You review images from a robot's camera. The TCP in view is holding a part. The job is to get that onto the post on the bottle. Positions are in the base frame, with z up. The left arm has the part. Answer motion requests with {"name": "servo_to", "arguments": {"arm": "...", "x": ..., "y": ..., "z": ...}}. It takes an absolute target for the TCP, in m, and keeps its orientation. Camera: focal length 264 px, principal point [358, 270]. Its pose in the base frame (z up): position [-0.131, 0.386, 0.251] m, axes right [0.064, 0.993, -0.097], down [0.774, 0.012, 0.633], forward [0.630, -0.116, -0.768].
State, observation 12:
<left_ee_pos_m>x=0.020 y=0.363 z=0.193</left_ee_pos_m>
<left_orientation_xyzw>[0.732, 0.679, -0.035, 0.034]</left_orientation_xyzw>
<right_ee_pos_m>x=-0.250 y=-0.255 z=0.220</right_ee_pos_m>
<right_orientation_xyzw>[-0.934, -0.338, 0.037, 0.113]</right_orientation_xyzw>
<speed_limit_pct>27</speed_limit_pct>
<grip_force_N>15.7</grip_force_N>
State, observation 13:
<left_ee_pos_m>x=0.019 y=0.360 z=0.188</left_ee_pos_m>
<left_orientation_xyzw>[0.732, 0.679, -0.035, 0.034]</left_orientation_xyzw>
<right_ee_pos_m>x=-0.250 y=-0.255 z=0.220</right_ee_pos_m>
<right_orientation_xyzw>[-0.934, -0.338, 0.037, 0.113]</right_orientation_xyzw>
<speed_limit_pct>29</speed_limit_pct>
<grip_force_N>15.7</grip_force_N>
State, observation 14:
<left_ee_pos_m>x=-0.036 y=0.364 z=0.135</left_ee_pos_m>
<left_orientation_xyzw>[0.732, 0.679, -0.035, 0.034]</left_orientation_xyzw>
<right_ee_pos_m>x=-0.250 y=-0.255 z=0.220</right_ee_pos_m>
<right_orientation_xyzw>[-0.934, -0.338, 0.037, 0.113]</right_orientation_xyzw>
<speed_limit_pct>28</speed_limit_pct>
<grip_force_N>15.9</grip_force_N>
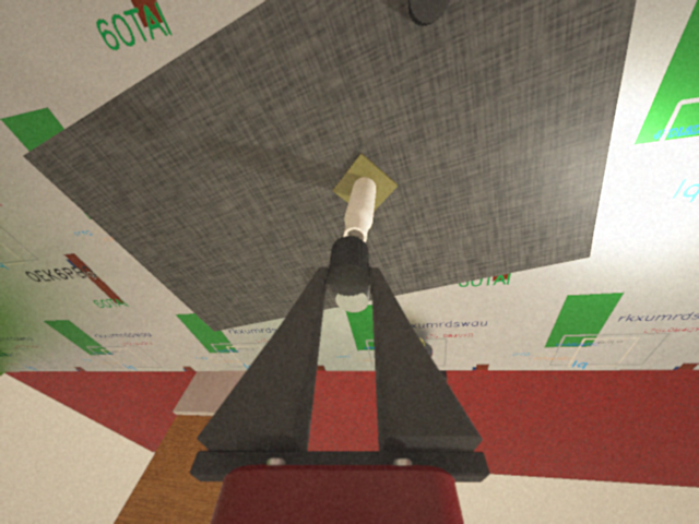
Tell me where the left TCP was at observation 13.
x=0.019 y=0.360 z=0.188

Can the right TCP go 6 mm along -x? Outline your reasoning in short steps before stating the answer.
Now at x=-0.250 y=-0.255 z=0.220
Move by x=-0.006 y=0.000 z=0.000
x: -0.250 - 0.006 = -0.256
y: -0.255 + 0.000 = -0.255
z: 0.220 + 0.000 = 0.220
Answer: {"name": "servo_to", "arguments": {"arm": "right", "x": -0.256, "y": -0.255, "z": 0.220}}

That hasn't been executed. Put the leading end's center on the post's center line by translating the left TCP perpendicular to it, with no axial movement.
{"name": "servo_to", "arguments": {"arm": "left", "x": -0.031, "y": 0.364, "z": 0.135}}
